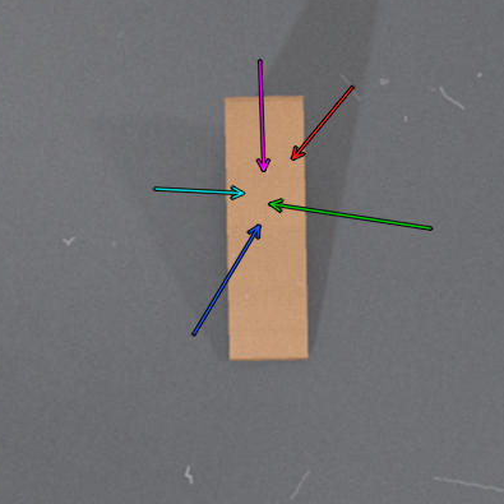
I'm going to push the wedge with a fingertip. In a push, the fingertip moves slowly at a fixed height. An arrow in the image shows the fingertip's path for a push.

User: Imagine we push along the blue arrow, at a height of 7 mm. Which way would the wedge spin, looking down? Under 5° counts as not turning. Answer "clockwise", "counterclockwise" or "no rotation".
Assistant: counterclockwise
